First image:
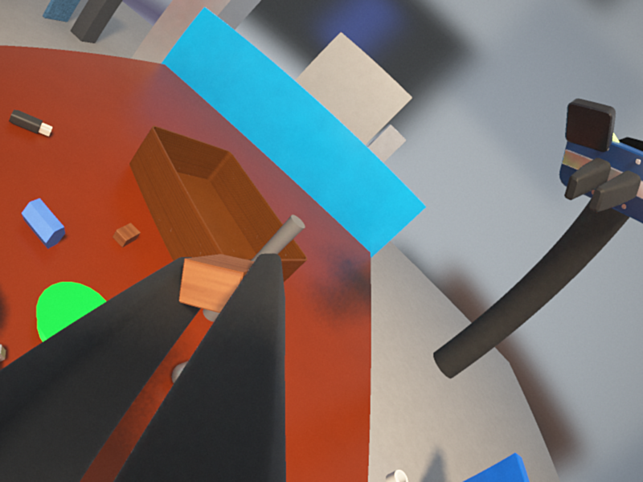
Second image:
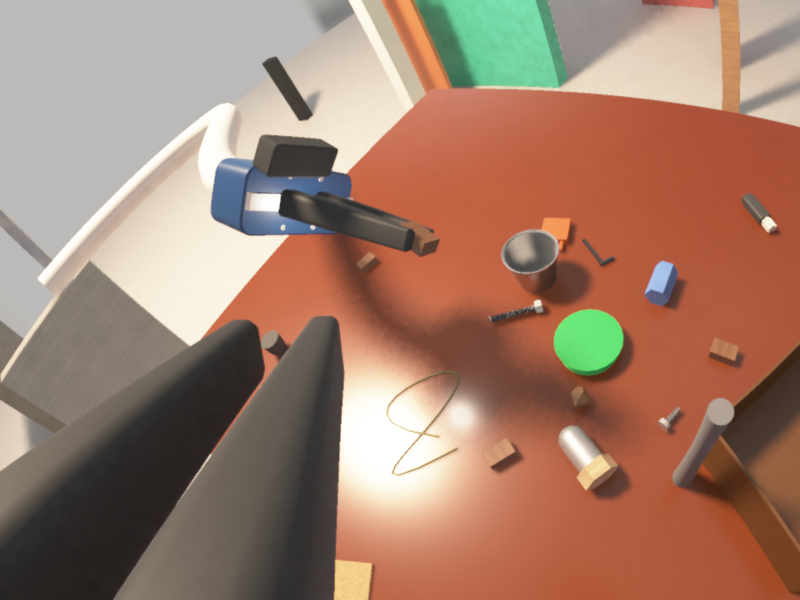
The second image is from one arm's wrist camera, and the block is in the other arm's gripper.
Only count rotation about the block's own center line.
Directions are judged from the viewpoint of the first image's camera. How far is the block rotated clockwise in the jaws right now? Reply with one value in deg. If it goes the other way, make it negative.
13.9
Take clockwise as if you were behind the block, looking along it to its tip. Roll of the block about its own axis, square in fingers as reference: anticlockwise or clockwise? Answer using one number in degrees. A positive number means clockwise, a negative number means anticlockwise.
13.9
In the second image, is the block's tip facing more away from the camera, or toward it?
toward
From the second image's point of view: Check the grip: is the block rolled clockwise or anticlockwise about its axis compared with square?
anticlockwise
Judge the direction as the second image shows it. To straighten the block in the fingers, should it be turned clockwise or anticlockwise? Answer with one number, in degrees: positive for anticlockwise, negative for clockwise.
-13.9
